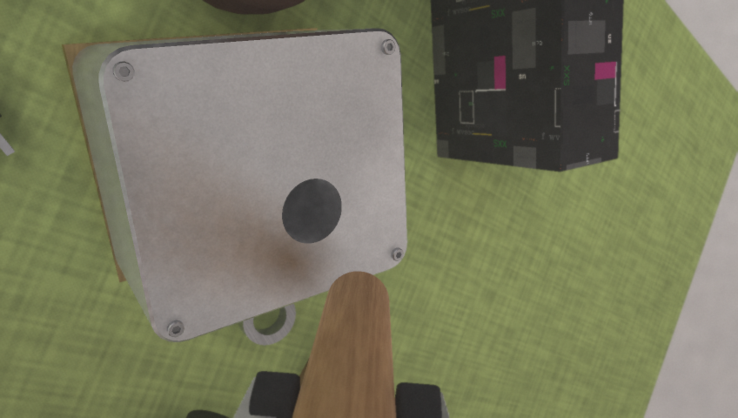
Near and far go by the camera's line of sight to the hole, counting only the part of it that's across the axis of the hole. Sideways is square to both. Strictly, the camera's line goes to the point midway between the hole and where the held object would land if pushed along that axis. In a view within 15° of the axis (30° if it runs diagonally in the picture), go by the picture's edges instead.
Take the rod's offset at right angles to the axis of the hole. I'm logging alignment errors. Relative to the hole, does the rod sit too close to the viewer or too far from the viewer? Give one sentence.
It sits too far from the viewer.
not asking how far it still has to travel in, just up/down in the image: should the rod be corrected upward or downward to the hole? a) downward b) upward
b
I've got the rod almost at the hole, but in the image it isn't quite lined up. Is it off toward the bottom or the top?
bottom
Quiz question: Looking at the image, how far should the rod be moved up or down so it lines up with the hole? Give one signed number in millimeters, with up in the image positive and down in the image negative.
+15.1 mm
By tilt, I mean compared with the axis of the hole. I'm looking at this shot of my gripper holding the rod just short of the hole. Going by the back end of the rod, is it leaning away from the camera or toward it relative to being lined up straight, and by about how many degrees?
Toward the camera, 32°
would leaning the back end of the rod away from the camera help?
yes
